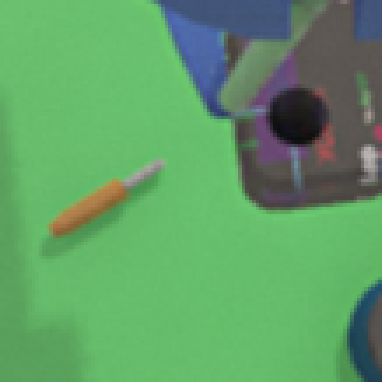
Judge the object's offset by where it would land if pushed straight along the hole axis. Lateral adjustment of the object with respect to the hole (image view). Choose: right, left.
Right
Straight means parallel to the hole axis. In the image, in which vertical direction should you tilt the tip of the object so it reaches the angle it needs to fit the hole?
Up
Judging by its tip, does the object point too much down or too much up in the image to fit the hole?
down
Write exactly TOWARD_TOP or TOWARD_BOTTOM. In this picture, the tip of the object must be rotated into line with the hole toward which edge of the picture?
TOWARD_TOP
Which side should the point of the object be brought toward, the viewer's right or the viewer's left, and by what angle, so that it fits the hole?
The viewer's right, 11°
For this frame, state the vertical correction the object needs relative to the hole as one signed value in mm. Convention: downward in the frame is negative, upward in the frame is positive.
-1.5 mm
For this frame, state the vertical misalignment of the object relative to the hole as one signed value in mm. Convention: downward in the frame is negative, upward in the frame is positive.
+1.5 mm
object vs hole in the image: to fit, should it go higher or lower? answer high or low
low
